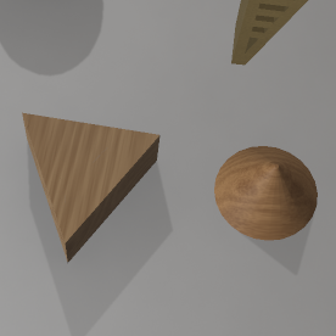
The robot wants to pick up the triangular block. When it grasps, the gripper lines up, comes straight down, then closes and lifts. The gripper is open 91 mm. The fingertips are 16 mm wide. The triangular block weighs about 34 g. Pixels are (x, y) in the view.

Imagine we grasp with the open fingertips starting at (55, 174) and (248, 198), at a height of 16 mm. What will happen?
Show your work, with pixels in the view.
Way in: a finger hits the triangular block at (51, 179).
Answer: A finger hits the triangular block on the way in.
